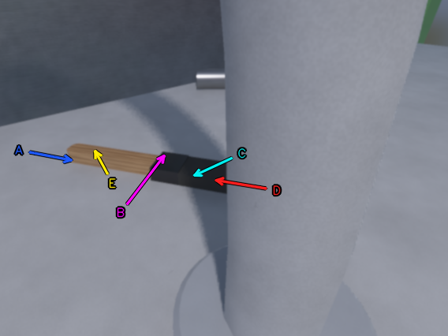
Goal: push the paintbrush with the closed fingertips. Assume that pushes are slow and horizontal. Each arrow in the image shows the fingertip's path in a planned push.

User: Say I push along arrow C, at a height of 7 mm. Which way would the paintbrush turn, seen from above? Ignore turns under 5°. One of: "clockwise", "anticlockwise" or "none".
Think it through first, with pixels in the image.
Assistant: The push goes from [231, 158] to [194, 175].
In the image, it goes mostly left.
The center of mass is at [155, 165].
The push's line passes below the center of mass.
Pushing left, below the center of mass, turns it clockwise.
Answer: clockwise
